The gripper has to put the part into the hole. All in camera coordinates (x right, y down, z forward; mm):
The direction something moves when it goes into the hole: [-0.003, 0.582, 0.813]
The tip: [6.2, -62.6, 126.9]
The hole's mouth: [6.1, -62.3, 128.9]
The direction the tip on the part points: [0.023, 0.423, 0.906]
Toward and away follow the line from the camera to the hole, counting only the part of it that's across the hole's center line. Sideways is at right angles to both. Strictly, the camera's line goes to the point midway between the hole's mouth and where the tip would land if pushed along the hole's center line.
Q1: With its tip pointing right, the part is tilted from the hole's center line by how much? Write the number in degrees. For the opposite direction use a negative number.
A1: +0.9
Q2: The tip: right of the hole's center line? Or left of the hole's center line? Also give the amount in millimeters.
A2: 0 mm
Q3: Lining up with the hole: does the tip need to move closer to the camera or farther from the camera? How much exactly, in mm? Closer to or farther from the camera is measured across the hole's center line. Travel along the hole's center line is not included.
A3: 1 mm farther
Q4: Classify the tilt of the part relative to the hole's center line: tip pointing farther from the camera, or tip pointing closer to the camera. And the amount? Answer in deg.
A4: 10.6° farther
